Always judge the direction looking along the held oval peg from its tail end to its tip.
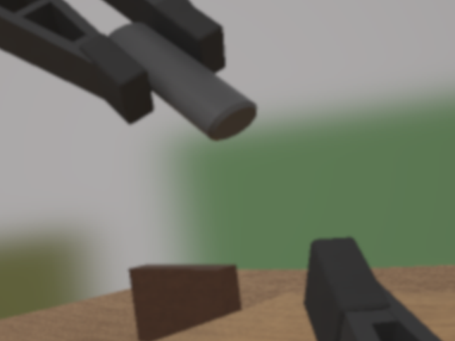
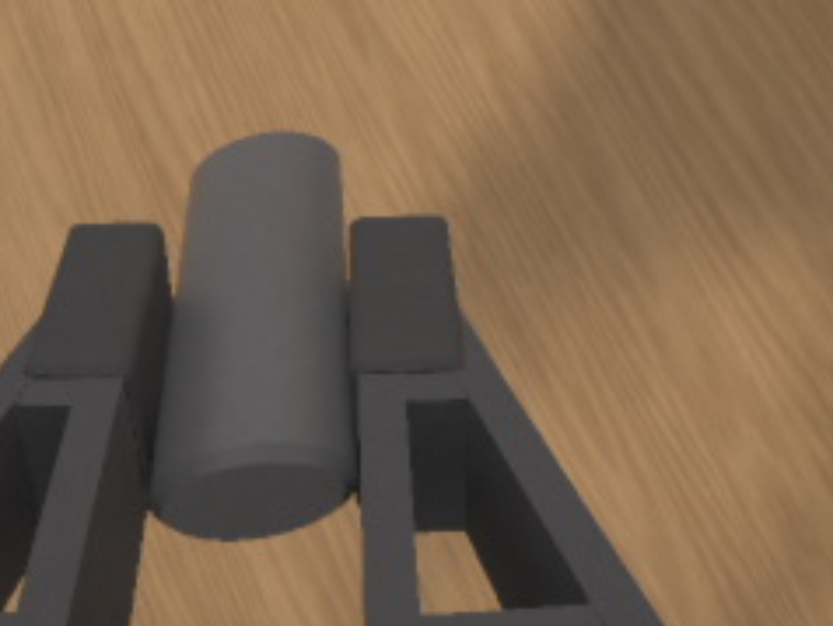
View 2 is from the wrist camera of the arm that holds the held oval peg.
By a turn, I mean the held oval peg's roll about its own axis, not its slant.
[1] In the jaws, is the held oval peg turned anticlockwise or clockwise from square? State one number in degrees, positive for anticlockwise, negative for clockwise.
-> 14.1
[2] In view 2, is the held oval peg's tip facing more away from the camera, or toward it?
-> away
